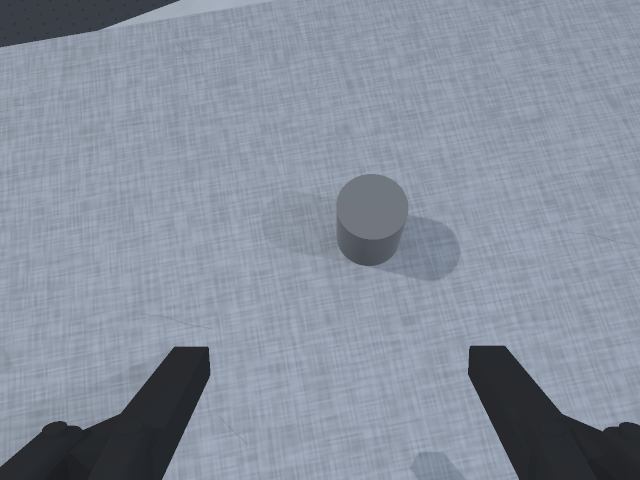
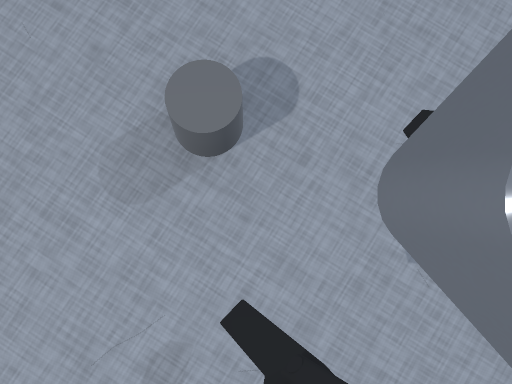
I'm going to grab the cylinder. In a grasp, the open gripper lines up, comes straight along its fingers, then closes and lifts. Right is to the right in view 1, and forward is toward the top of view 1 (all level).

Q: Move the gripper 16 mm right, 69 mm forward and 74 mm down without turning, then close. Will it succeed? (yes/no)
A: yes
